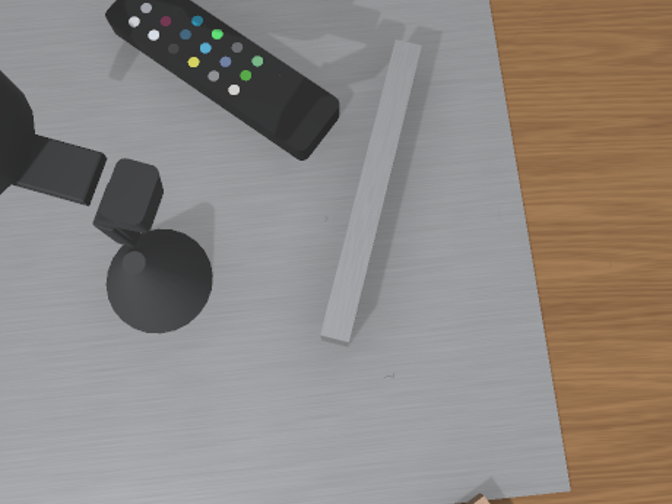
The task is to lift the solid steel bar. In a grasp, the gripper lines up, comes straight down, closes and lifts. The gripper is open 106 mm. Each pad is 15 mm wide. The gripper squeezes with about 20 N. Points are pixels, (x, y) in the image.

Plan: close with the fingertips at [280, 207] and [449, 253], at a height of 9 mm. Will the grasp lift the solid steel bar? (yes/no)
yes
